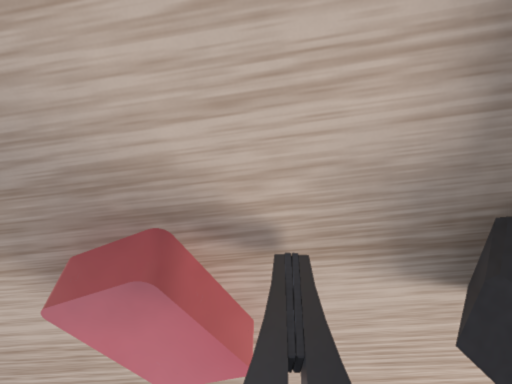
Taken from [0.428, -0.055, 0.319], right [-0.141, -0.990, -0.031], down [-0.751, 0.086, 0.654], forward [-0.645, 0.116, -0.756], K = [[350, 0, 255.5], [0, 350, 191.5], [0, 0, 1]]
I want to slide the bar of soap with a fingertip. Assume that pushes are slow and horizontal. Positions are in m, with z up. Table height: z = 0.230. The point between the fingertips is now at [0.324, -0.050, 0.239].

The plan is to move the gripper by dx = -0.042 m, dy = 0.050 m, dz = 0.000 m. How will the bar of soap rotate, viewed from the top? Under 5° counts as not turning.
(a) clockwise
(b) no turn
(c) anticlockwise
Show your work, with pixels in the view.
The push goes from [290, 262] to [188, 326].
In the view, it goes mostly left.
The center of mass is at [163, 319]. Projected to the push's height, it's at [165, 312].
The push's line passes below the center of mass.
Pushing left, below the center of mass, turns it clockwise.
Answer: a
